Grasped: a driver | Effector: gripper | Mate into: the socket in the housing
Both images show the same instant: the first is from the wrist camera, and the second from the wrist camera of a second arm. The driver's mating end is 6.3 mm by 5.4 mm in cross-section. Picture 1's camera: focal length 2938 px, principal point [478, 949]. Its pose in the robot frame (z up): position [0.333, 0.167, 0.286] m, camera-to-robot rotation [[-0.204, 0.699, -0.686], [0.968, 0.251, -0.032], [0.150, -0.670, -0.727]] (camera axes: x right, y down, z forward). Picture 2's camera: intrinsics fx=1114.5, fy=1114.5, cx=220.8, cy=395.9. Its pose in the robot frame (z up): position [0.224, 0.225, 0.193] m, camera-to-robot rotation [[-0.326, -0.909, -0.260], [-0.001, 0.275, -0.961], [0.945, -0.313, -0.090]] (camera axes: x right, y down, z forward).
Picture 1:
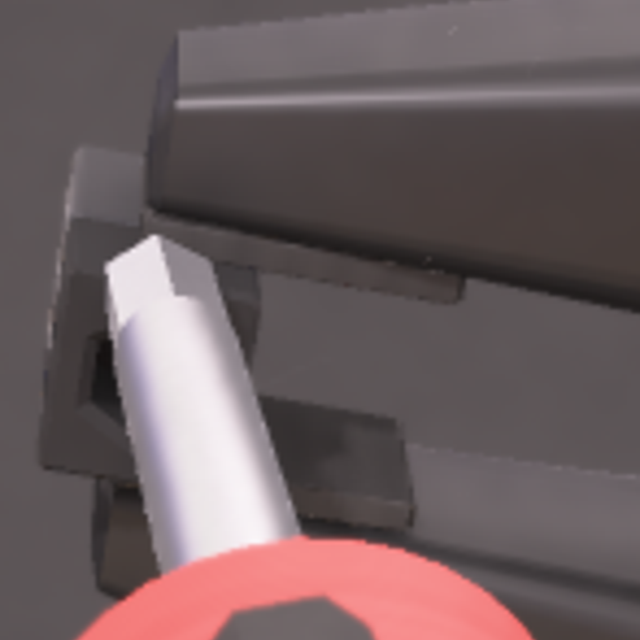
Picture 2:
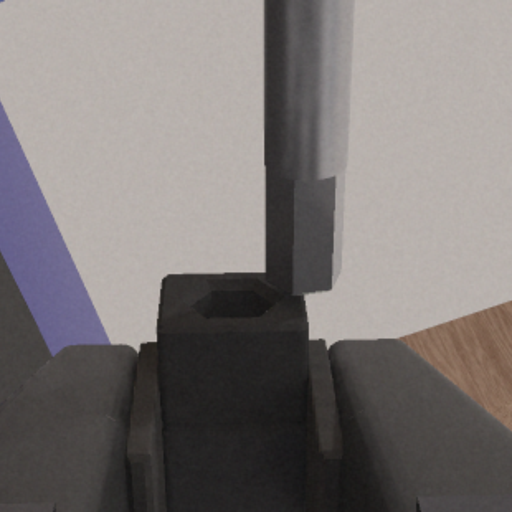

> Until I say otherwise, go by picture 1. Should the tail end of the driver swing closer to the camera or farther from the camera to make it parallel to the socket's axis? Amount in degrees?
Closer, 1°
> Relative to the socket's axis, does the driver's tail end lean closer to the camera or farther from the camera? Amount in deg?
Farther, 1°
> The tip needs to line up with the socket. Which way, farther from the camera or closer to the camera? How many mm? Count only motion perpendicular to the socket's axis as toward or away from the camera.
Farther, 5.7 mm
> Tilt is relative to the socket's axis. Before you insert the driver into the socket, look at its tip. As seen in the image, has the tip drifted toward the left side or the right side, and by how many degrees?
The left side, 5 degrees
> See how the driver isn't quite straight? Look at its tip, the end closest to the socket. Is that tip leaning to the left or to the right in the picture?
Left
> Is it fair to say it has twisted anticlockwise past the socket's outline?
Yes
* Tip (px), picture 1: [158, 289]
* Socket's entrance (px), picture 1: [148, 385]
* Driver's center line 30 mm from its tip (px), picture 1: [221, 518]
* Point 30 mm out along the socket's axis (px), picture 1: [146, 615]
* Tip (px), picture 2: [303, 279]
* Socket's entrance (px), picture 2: [231, 297]
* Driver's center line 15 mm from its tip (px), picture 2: [307, 97]
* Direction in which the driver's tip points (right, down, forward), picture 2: [0.02, 0.81, 0.58]
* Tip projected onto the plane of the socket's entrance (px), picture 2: [303, 294]
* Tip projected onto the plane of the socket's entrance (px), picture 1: [158, 282]
